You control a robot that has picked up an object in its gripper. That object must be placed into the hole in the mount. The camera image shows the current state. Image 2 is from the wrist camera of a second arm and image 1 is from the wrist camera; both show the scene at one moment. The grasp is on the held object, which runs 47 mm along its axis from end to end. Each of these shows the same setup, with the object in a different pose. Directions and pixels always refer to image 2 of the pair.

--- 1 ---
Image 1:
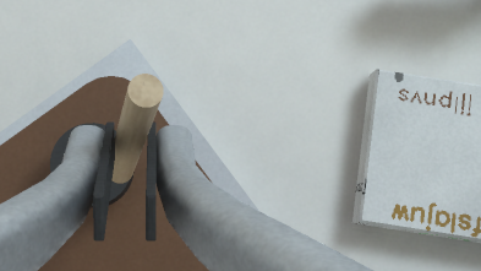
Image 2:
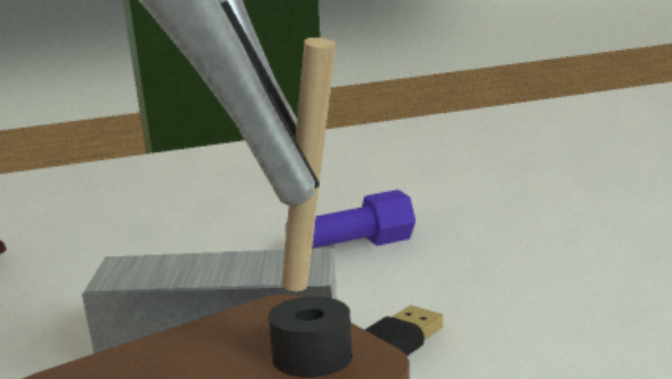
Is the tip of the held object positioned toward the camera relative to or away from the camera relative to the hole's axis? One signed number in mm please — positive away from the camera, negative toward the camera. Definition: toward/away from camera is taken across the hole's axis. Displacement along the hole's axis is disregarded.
-6.2

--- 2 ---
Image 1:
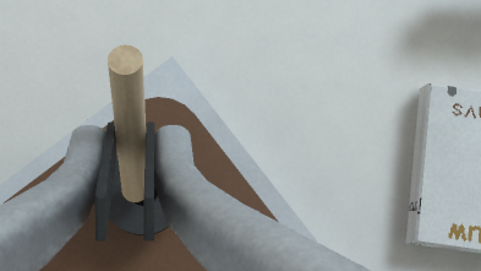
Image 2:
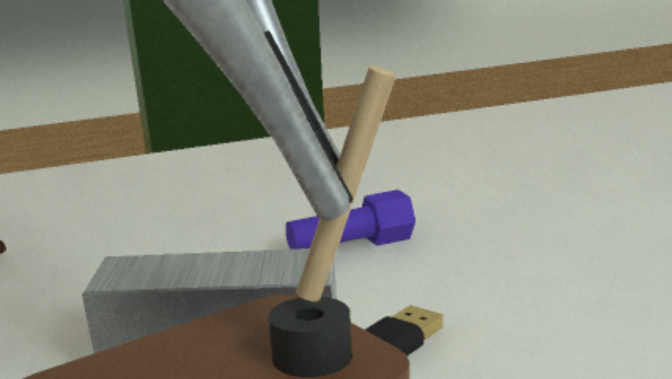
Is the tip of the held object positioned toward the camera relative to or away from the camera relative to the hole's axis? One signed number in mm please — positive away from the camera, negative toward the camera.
1.4
